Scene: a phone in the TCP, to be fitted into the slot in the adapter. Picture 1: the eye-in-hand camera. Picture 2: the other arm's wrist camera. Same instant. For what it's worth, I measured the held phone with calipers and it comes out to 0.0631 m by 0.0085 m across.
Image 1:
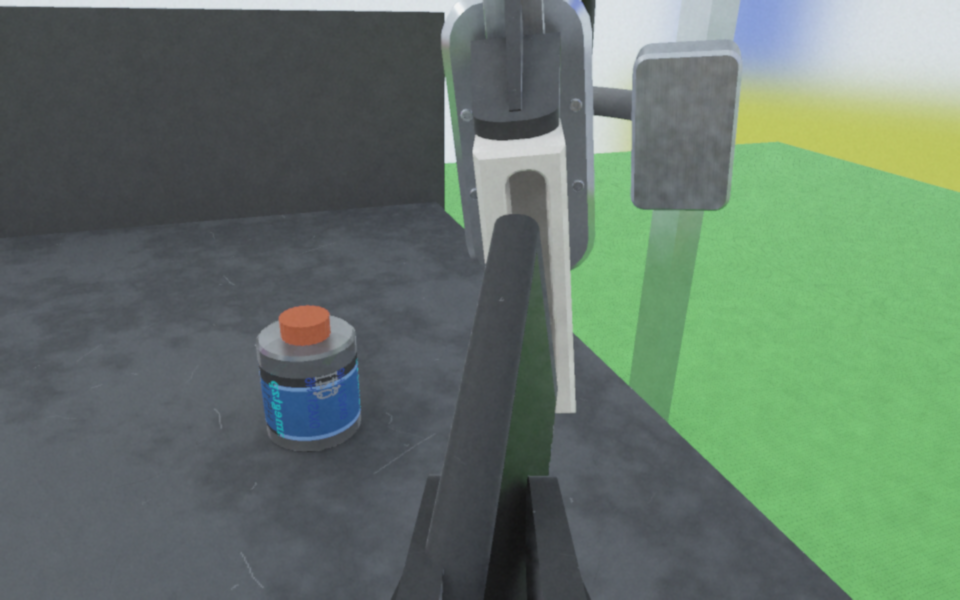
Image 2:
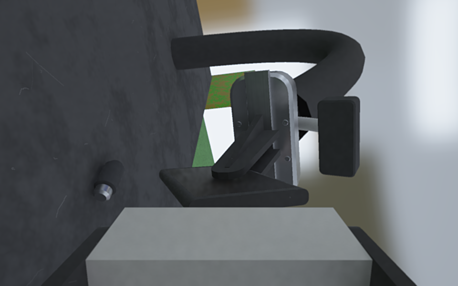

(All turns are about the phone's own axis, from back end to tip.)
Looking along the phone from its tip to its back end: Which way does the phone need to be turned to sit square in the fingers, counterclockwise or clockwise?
Counterclockwise
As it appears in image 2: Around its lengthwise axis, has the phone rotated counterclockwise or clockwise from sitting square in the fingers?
Clockwise
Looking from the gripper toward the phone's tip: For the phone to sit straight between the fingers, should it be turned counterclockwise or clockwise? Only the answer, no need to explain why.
Clockwise
